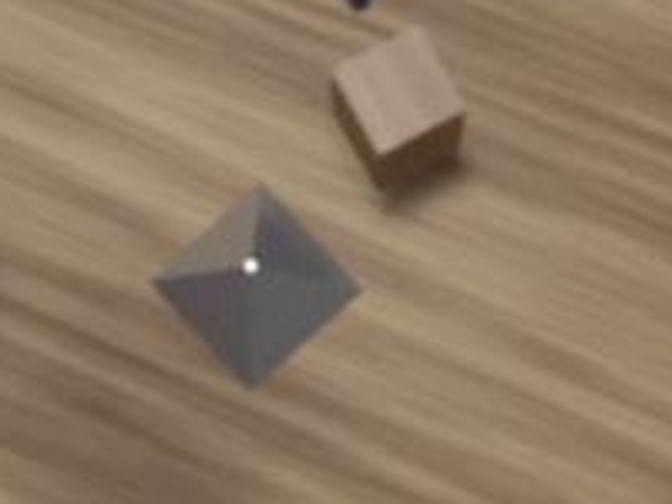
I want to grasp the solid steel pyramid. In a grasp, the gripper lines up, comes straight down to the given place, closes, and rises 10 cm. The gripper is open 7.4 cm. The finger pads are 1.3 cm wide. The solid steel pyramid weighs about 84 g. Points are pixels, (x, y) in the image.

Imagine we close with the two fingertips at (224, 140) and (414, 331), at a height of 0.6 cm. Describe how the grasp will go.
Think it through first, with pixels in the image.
Way in: clear.
Between the pads: nothing. They close 0.1 cm short of it.
Answer: The fingers miss it, and close on air.
